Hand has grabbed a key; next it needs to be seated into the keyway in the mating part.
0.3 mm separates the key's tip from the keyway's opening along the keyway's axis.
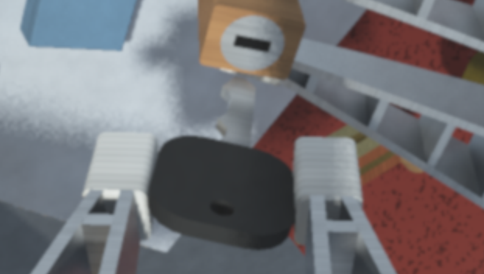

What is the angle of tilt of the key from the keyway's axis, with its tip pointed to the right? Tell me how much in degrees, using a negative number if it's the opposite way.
6.7

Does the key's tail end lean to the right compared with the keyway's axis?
no

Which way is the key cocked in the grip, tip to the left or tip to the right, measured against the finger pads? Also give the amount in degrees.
right, 1.9°

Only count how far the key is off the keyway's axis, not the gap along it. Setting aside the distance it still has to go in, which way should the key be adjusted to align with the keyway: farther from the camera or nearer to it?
Nearer

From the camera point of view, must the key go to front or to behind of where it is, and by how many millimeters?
To front, 8.7 mm

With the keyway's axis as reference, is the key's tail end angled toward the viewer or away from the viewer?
toward

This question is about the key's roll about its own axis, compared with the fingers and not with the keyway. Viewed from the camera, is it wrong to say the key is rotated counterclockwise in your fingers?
Yes

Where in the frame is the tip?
(239, 81)

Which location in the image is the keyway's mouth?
(252, 43)

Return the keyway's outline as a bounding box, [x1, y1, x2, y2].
[232, 34, 271, 52]

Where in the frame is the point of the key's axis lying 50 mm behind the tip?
(217, 231)

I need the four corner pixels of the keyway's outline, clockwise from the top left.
(236, 34), (271, 41), (268, 52), (232, 45)

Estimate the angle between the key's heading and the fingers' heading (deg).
8.0°

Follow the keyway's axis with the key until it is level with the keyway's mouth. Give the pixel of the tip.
(238, 81)

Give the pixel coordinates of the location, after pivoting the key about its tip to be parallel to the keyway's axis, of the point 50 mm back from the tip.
(259, 256)
